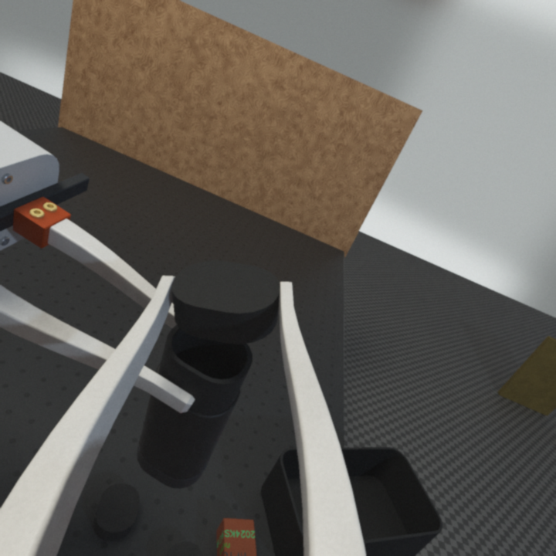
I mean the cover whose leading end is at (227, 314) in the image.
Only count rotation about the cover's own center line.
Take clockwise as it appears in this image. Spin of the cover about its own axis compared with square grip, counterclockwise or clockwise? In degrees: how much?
clockwise, 13°

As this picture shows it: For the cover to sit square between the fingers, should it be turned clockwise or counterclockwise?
counterclockwise
